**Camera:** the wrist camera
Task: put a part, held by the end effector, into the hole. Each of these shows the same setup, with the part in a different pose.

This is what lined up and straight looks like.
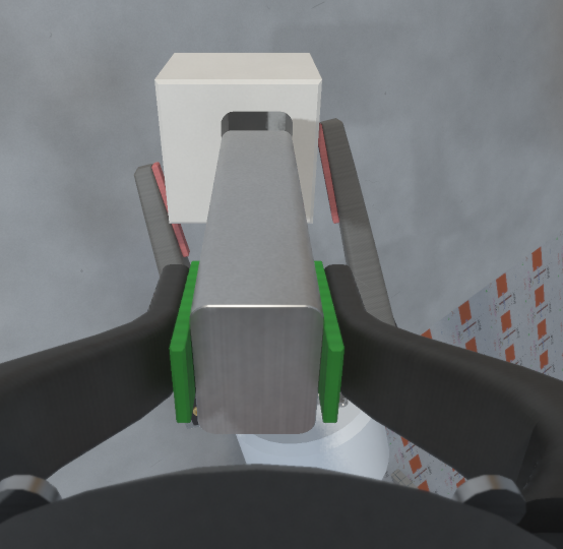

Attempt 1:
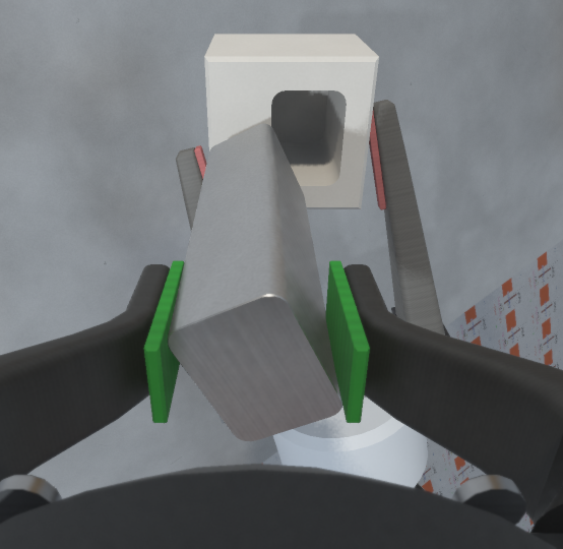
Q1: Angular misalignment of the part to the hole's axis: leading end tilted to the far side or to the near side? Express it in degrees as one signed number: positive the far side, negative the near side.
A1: 0.0
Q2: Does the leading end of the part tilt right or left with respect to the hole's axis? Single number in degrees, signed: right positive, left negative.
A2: 0.0
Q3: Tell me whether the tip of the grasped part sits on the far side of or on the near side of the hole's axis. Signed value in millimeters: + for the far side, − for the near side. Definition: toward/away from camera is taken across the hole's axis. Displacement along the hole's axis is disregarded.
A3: 4.8
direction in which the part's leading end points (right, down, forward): [0.00, -0.54, 0.84]
